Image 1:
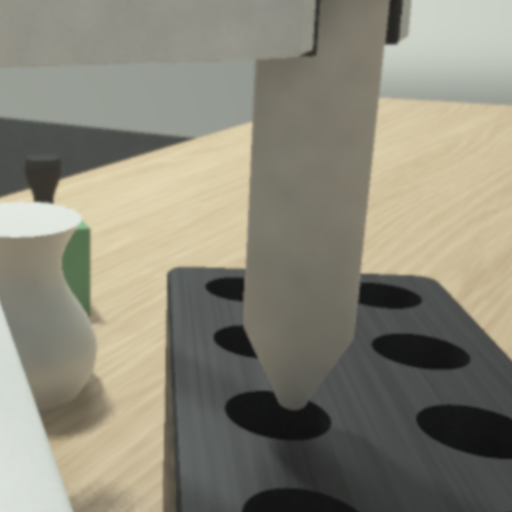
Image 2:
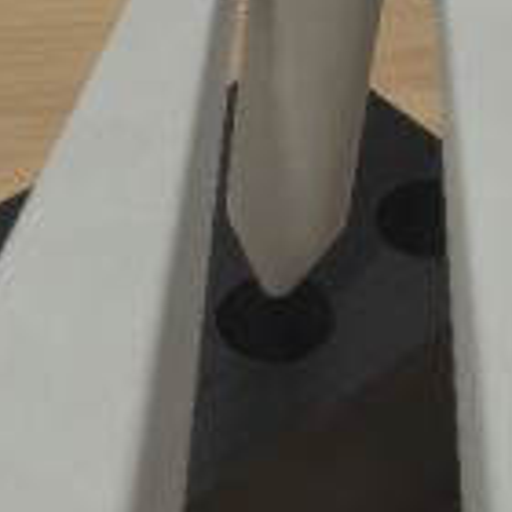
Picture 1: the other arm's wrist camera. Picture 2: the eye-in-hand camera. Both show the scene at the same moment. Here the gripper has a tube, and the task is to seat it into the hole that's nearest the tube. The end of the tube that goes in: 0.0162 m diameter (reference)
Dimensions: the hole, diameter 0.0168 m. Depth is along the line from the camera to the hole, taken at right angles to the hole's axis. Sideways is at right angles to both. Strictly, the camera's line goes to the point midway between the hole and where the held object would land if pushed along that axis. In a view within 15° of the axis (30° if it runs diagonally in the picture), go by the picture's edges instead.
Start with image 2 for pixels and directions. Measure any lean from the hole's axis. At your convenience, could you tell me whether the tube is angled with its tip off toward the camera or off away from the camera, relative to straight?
Toward

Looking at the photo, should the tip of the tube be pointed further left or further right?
It should be pointed further right.

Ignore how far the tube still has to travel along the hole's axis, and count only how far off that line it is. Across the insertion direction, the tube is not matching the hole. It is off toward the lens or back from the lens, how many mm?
Back from the lens, 2.6 mm.

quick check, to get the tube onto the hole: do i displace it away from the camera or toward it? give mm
toward the camera, 2.6 mm
